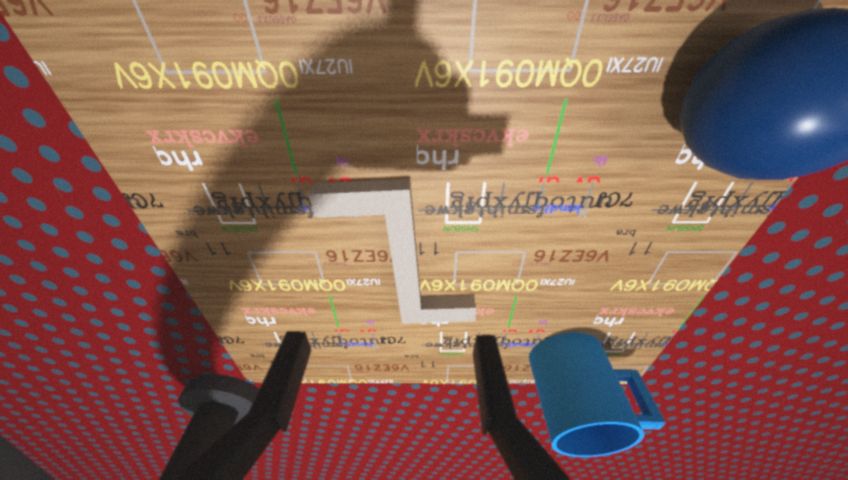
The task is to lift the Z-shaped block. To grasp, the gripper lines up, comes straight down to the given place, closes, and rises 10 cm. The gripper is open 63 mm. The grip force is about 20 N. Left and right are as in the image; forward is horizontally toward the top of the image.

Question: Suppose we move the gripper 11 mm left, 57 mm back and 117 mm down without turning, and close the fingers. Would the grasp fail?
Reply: No.

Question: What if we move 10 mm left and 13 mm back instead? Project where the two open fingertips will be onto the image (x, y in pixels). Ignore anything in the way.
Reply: [290, 359] and [445, 362]
